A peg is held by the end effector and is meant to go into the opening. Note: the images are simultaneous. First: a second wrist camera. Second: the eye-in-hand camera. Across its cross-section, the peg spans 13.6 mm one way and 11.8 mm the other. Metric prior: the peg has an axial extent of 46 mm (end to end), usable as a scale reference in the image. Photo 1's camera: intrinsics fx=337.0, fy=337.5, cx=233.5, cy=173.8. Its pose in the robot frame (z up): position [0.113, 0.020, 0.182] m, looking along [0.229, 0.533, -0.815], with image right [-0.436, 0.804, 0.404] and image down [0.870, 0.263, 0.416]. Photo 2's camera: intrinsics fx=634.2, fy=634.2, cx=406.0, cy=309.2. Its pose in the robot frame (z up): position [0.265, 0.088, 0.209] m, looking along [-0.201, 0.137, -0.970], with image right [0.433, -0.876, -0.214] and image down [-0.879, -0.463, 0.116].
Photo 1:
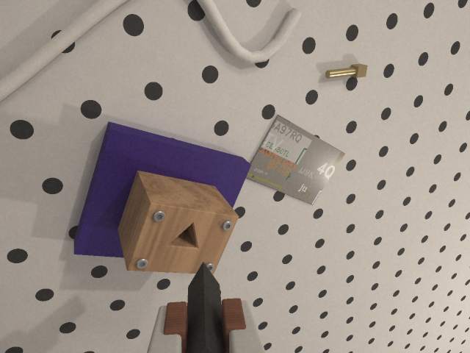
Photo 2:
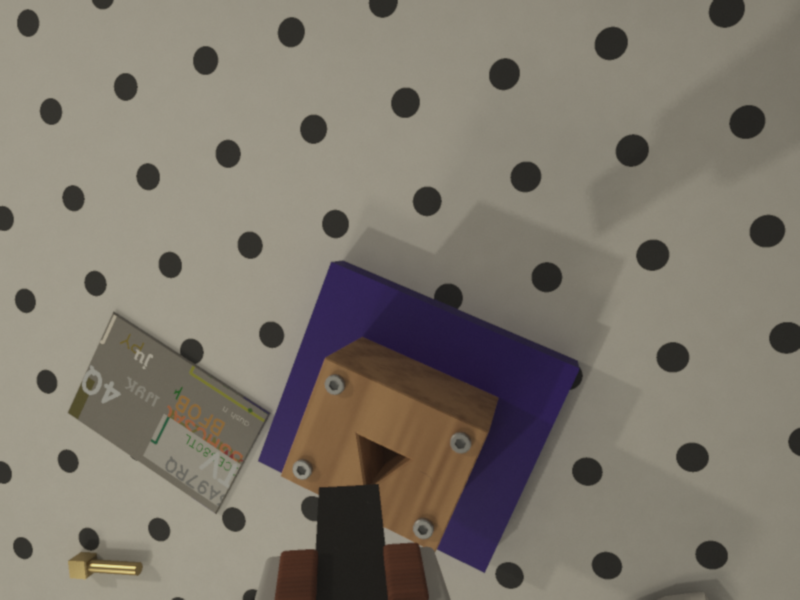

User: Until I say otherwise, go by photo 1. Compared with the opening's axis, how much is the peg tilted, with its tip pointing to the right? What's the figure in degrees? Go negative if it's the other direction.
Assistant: 13.6

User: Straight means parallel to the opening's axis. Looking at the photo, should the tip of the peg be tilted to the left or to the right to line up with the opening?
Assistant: To the left.

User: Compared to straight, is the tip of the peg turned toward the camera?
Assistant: No

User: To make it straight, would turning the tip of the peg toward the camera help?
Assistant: Yes

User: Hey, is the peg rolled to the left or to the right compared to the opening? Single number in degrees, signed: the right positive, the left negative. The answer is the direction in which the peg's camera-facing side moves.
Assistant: -21.1

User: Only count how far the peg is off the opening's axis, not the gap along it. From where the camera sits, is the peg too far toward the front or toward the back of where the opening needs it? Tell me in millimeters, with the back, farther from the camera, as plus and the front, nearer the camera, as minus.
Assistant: +0.7 mm

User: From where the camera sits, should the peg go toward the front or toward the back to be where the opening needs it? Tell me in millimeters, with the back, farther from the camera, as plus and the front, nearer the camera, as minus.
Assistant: -0.7 mm

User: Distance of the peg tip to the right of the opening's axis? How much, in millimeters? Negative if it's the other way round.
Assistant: -0.6

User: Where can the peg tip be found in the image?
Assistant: (203, 277)

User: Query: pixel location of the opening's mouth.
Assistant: (186, 239)

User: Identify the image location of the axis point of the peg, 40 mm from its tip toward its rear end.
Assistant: (205, 348)

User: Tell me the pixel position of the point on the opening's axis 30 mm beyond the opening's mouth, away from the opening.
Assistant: (206, 279)

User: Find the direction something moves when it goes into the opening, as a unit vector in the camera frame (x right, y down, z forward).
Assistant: [-0.40, -0.42, 0.81]

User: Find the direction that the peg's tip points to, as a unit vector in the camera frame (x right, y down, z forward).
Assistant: [-0.10, -0.28, 0.95]

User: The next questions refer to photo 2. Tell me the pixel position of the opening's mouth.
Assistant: (378, 462)

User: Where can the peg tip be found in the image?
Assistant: (349, 499)

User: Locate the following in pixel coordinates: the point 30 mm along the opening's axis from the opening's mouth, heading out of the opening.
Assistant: (343, 508)

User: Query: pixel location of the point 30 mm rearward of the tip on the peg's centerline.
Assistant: (351, 592)

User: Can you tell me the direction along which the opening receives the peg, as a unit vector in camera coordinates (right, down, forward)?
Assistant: [0.21, -0.12, 0.97]

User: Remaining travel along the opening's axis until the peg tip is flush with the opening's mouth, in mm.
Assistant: 27.1 mm

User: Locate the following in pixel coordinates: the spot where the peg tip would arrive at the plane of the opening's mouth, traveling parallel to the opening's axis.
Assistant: (379, 459)

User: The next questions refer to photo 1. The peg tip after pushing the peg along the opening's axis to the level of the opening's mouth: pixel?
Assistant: (185, 241)
